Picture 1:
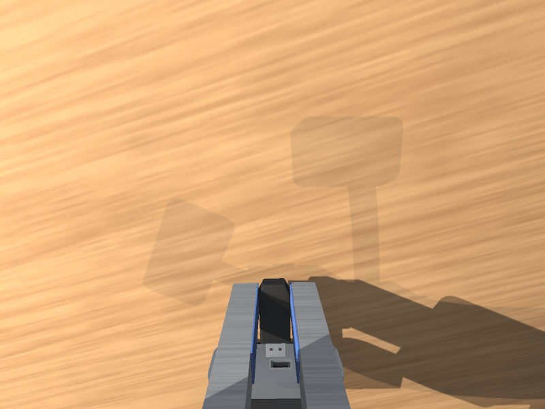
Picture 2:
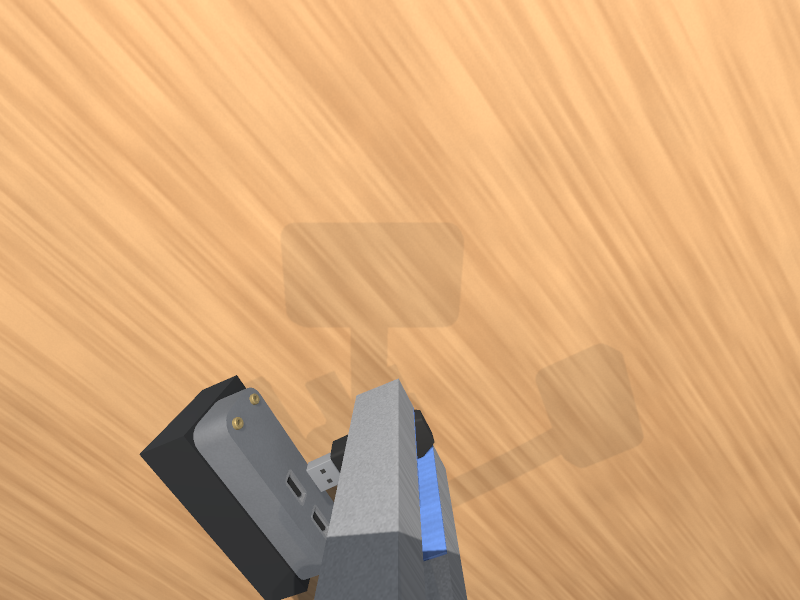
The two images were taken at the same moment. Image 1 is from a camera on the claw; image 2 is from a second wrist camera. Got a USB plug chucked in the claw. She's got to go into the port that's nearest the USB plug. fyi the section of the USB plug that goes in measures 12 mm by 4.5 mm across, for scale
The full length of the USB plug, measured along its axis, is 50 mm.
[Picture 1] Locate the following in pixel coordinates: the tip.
[275, 354]
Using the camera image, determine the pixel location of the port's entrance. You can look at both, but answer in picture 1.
[280, 363]
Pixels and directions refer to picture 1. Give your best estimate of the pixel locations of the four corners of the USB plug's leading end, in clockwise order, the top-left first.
[266, 351], [285, 350], [285, 357], [266, 357]
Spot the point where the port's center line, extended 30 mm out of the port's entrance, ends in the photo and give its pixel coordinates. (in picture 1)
[280, 326]
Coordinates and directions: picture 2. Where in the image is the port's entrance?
[296, 487]
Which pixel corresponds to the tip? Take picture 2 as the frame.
[314, 477]
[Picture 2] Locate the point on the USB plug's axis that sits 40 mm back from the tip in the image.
[405, 436]
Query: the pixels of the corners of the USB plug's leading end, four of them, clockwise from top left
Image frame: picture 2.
[307, 462], [322, 483], [320, 492], [305, 471]
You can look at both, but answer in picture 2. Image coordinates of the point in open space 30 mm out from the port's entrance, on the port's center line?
[362, 463]
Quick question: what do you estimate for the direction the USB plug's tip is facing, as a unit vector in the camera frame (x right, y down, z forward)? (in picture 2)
[-0.90, 0.43, 0.05]
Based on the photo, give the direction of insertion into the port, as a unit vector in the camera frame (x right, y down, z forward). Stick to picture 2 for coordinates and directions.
[-0.91, 0.40, 0.13]
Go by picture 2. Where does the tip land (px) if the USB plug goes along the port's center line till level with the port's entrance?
[291, 486]
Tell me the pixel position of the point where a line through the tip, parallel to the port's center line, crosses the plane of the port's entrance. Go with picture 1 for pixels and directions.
[276, 366]
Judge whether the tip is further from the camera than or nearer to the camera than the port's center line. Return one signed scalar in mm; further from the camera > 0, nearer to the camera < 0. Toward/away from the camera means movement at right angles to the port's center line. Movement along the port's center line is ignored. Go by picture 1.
-1.8
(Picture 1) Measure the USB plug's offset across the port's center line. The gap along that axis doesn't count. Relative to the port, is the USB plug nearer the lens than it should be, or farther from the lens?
Nearer
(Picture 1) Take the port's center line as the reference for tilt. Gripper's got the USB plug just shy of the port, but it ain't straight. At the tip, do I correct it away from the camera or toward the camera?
Away
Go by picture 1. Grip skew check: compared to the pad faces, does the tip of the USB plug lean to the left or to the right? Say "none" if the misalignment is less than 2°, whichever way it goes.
none
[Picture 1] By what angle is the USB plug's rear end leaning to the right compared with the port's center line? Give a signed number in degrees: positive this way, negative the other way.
-1
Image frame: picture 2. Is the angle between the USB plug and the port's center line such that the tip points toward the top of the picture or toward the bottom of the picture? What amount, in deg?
Down, 4°
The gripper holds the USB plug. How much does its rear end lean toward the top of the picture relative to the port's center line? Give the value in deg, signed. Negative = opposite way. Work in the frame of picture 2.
4
